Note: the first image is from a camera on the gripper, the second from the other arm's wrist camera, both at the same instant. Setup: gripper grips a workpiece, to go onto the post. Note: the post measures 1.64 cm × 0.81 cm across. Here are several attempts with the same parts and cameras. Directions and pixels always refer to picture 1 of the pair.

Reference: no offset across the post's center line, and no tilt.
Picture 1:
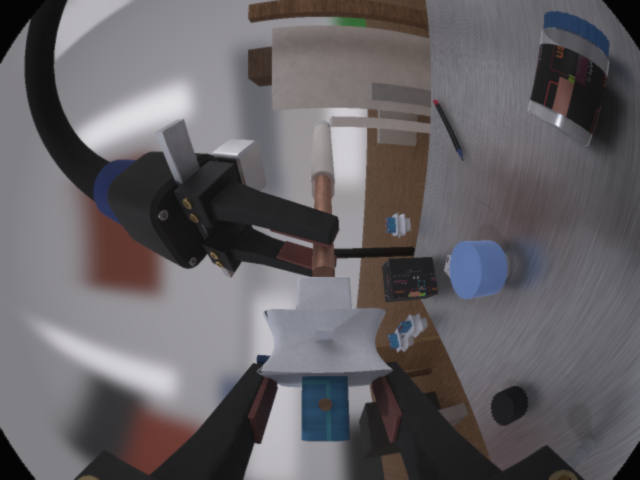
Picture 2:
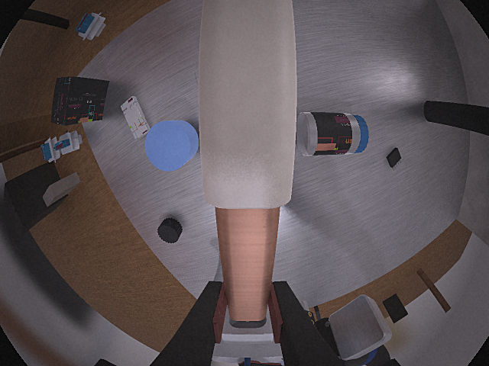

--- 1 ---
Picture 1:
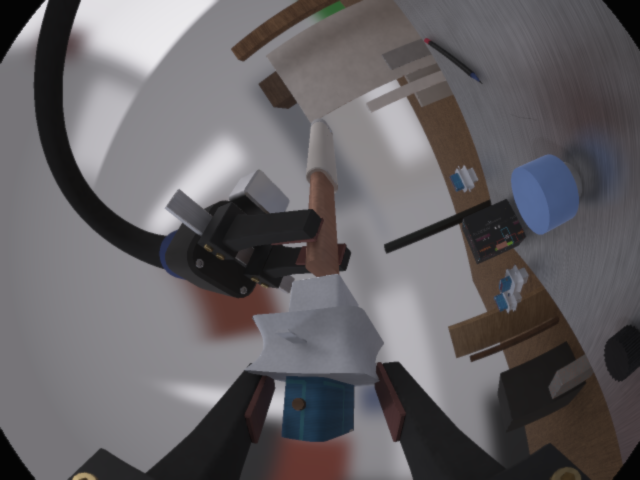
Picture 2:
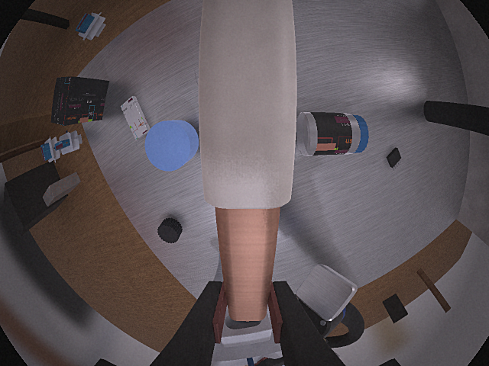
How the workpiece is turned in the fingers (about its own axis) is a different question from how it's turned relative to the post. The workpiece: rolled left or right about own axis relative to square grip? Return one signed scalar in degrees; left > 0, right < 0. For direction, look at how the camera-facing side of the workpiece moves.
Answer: 21

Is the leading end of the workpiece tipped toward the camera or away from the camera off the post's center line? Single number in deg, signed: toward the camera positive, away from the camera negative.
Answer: 1

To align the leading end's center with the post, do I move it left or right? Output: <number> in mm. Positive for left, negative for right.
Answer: 1.7

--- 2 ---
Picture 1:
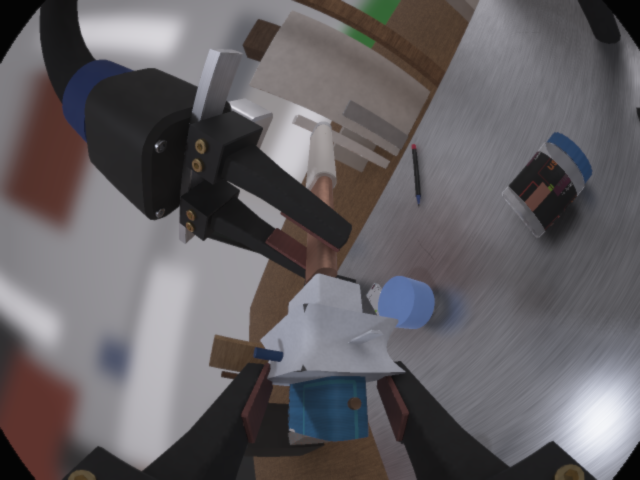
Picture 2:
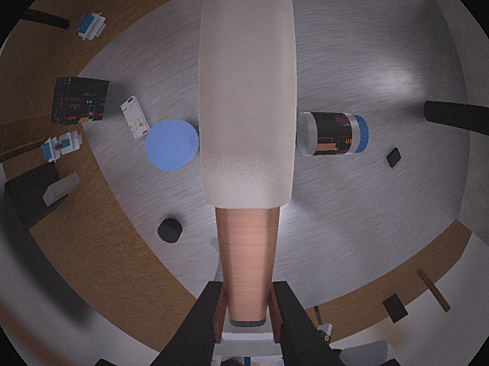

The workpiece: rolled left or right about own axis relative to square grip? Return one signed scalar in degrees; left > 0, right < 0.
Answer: -29

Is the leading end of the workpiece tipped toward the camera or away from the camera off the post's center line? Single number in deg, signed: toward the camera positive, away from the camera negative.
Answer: 0

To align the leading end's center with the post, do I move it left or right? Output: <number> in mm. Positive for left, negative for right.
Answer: 0.4
